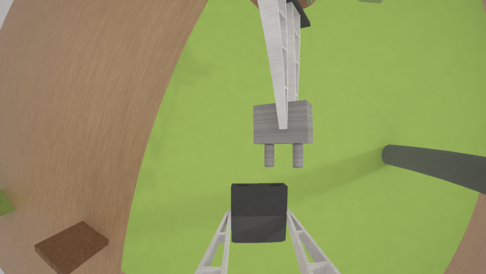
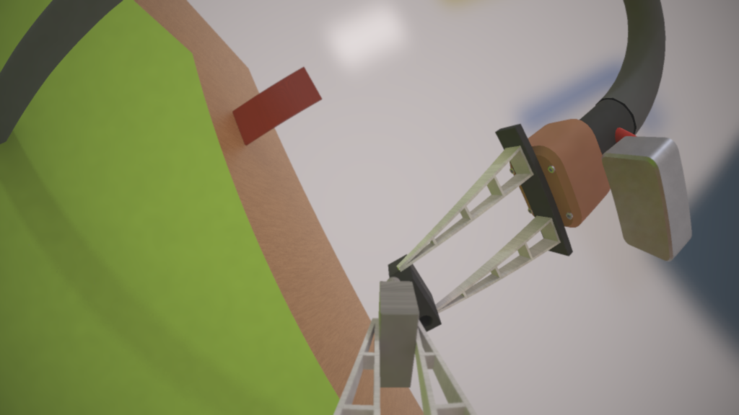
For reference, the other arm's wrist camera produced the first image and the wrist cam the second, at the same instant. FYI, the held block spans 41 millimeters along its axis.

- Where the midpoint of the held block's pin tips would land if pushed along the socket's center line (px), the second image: [391, 291]
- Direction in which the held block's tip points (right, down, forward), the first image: [0.00, 1.00, -0.06]
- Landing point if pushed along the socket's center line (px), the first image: [282, 182]
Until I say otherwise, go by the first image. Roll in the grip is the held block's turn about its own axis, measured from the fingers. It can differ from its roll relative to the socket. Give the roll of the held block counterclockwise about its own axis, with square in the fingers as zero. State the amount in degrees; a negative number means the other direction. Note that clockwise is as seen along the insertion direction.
0
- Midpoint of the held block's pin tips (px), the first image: [283, 167]
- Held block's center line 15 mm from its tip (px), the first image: [283, 143]
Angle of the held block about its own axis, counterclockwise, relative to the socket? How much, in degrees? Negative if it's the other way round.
-33
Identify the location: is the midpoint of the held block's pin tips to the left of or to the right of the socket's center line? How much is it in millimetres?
15.2 mm right
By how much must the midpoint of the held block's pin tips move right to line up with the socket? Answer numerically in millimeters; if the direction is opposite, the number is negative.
-15.2
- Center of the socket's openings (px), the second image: [417, 308]
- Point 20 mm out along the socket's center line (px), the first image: [258, 152]
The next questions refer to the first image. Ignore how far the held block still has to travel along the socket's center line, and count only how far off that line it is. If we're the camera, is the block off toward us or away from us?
away from us
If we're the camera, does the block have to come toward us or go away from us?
toward us
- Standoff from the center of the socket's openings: 10.1 mm
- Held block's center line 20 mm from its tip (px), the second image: [394, 324]
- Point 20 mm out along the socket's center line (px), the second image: [421, 330]
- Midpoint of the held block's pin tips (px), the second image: [392, 301]
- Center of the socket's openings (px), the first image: [258, 185]
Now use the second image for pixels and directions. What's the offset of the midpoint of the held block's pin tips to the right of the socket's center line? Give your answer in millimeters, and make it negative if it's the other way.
-11.6
